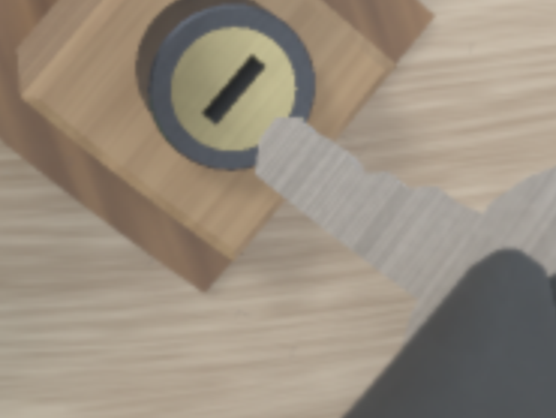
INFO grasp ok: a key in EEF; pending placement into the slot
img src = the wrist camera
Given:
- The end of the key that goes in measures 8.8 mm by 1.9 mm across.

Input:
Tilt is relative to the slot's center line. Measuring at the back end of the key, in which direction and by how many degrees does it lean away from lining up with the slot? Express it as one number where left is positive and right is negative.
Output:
-14°
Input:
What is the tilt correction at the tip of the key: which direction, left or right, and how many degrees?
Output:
Right, 14°
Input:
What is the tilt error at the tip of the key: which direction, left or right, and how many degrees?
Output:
Left, 14°
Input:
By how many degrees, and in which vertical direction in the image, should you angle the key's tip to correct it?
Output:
7° down
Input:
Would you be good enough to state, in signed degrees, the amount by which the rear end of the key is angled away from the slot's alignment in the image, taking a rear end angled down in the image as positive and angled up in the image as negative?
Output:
+7°
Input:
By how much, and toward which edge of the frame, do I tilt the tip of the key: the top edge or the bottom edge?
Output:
7° toward the bottom edge
